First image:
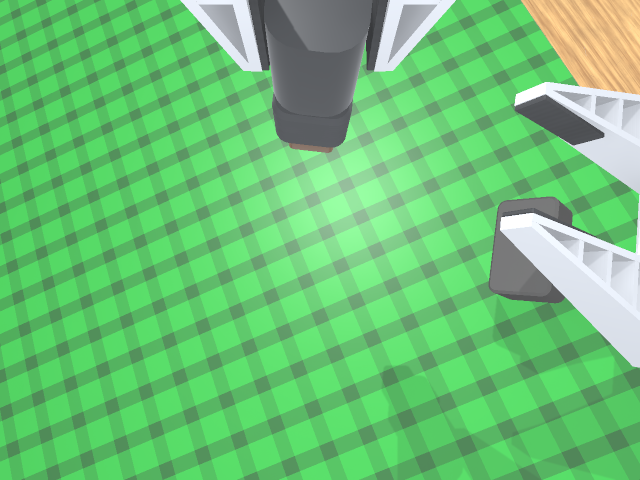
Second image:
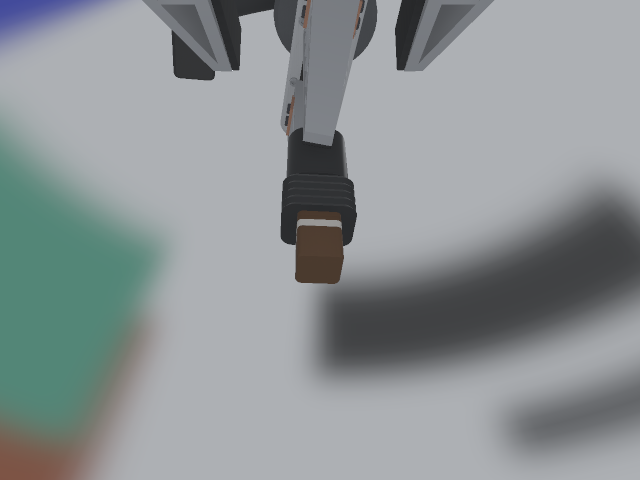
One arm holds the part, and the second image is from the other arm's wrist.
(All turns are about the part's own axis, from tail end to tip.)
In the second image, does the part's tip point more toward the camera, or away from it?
toward
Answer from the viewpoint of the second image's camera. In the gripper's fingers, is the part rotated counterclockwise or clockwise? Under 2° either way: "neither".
counterclockwise
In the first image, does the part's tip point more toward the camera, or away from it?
away
